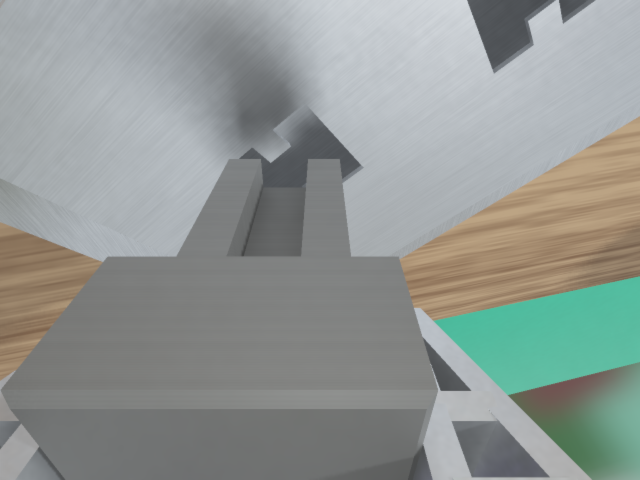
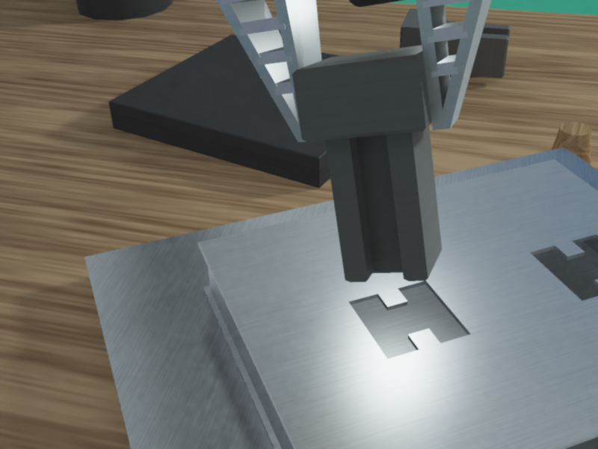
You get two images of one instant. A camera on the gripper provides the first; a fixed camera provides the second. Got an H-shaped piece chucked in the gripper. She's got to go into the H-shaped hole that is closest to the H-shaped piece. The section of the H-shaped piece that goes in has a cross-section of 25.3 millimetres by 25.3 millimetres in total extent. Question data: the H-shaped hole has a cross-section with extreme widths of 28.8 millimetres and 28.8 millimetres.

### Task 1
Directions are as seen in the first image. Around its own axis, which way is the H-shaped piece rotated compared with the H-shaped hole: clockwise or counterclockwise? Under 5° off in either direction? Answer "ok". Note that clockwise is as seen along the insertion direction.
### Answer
clockwise
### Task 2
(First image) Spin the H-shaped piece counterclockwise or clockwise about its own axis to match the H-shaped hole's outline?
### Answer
counterclockwise
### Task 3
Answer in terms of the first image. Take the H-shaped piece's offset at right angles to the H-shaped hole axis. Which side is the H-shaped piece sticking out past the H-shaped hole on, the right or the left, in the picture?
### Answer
left
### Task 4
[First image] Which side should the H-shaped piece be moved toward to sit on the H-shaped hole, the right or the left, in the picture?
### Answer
right
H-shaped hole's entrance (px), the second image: [407, 317]
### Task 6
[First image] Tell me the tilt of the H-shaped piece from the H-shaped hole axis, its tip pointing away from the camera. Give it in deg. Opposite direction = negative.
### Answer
17
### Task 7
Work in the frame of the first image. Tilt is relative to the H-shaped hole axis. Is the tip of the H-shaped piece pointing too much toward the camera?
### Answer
No
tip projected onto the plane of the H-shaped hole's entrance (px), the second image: [392, 309]
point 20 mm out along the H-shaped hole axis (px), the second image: [411, 267]
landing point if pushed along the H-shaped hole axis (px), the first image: [277, 164]
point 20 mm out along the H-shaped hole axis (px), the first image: [311, 218]
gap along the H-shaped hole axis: 16.8 mm
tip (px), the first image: [287, 205]
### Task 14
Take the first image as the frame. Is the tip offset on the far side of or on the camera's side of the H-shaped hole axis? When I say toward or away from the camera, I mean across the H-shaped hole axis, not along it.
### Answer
camera's side
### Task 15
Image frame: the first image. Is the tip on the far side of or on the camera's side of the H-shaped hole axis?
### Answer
camera's side
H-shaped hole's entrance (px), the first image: [297, 169]
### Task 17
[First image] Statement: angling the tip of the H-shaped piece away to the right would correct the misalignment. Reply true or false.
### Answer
false
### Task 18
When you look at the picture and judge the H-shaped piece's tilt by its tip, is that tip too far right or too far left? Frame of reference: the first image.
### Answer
The tip is too far right.
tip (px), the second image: [395, 268]
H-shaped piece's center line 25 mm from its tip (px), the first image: [278, 266]
